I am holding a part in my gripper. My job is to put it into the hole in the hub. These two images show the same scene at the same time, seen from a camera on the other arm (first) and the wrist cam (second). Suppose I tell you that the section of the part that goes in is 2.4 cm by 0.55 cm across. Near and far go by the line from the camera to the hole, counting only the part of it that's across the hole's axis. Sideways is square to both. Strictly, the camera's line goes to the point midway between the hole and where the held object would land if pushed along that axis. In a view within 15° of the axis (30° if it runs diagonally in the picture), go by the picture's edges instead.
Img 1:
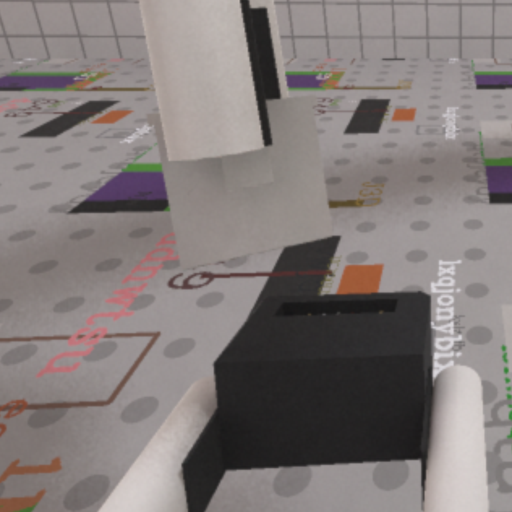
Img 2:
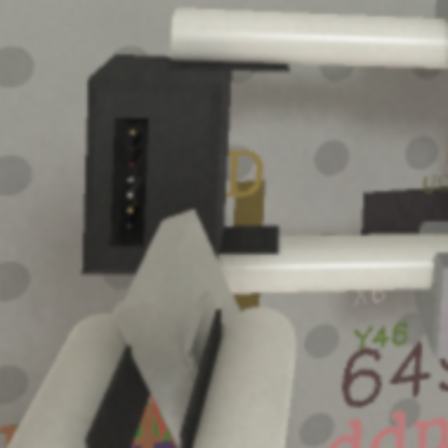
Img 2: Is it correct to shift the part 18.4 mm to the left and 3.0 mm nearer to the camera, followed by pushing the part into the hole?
Not yet. Swing the part's back end 7 degrees nearer to the camera, pivoting on its leading end. Turn it 24 degrees clockwise, as seen from its back end. Then make that move, and push it straight in.

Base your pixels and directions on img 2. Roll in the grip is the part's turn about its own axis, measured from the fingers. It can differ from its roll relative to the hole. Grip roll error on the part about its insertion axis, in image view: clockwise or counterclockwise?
counterclockwise

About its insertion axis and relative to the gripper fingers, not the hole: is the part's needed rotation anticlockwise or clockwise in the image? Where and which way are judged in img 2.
clockwise
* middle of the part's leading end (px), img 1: [260, 249]
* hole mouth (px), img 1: [337, 307]
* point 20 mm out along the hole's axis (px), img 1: [332, 216]
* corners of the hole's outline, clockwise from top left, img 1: [282, 302], [397, 298], [394, 312], [273, 316]
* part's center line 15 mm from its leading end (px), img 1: [246, 165]
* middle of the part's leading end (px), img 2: [206, 275]
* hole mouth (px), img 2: [129, 182]
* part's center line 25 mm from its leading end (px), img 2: [172, 380]
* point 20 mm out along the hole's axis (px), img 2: [103, 226]
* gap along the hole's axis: 19.5 mm
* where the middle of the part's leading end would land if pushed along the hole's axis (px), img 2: [218, 227]
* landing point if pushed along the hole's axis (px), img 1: [269, 352]
